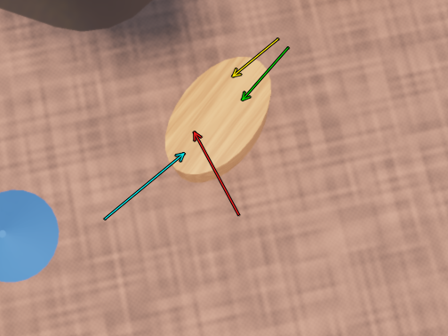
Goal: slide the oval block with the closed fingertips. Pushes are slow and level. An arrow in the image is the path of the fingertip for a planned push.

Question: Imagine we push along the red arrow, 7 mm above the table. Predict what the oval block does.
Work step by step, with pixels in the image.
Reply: The push goes from (238, 214) to (194, 132).
In the image, it goes mostly up.
The center of mass is at (219, 121). Projected to the push's height, it's at (220, 125).
The push's line passes left of the center of mass.
Pushing up, left of the center of mass, turns it clockwise.
Answer: It slides, and turns clockwise by about 45° (seen from above).
